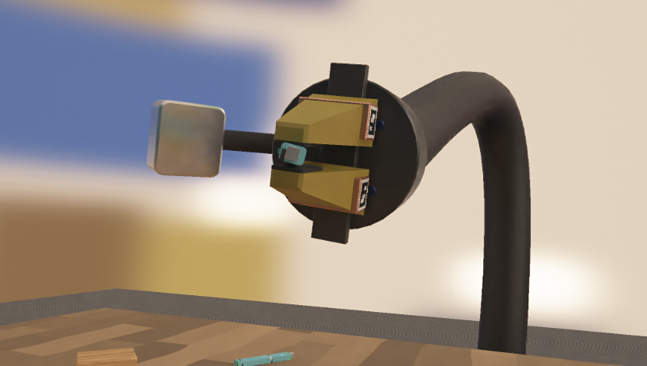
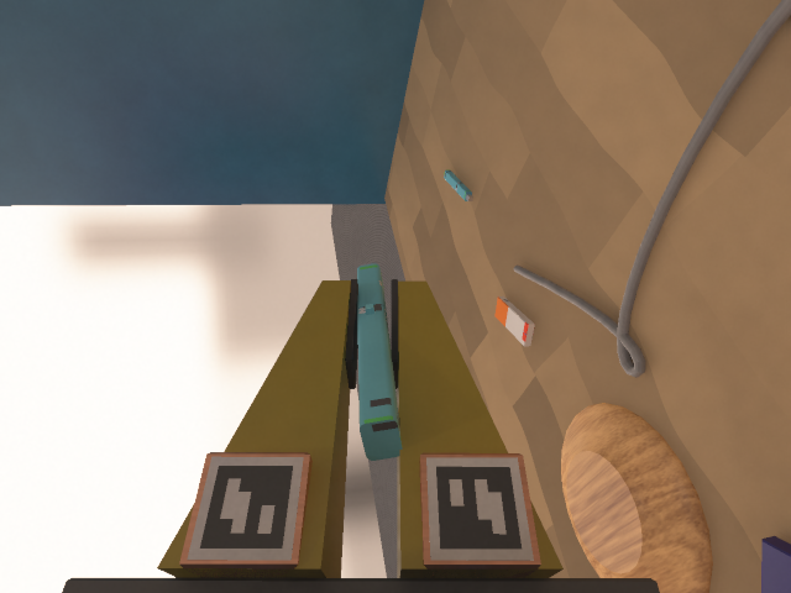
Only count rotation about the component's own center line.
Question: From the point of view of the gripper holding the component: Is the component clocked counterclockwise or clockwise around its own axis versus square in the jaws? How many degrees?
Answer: 9° counterclockwise
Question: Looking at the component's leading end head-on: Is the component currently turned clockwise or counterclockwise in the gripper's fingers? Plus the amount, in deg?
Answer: 9° clockwise
